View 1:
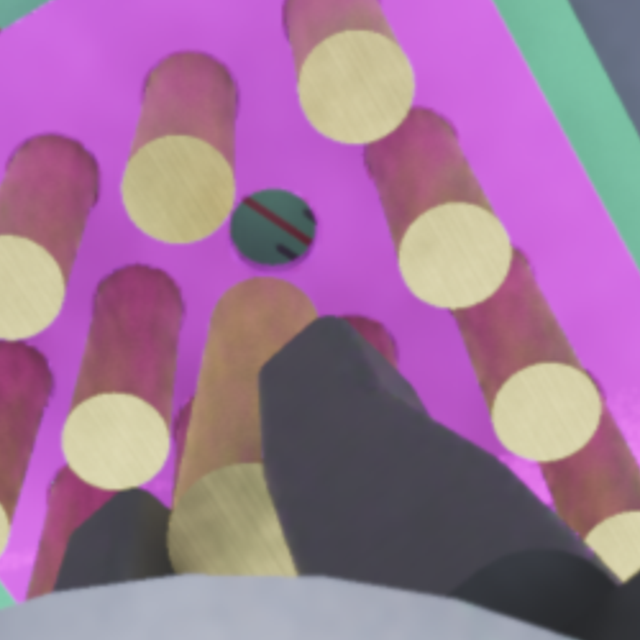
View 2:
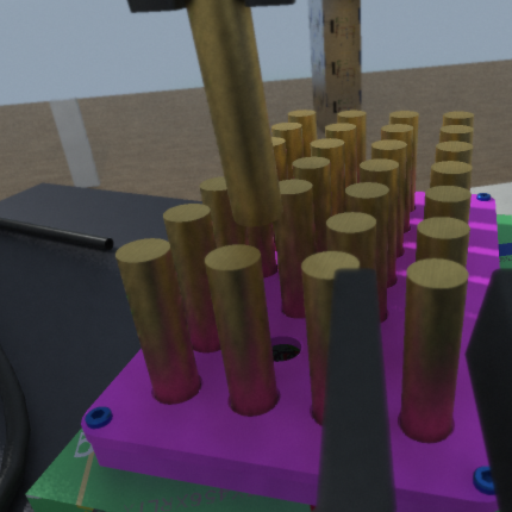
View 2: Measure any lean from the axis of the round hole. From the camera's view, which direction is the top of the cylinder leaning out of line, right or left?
Left
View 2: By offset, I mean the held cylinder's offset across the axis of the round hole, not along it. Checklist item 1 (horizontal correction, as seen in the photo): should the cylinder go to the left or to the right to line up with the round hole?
Right
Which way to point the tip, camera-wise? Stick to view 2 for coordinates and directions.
Toward the camera.
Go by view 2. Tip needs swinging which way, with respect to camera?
Toward the camera.
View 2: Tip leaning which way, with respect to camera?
Away from the camera.
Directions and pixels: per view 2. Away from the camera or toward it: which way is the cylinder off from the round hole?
toward
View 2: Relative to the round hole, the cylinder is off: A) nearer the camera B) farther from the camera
A
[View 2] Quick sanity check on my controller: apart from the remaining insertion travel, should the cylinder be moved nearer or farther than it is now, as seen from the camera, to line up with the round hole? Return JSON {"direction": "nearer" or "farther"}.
{"direction": "farther"}
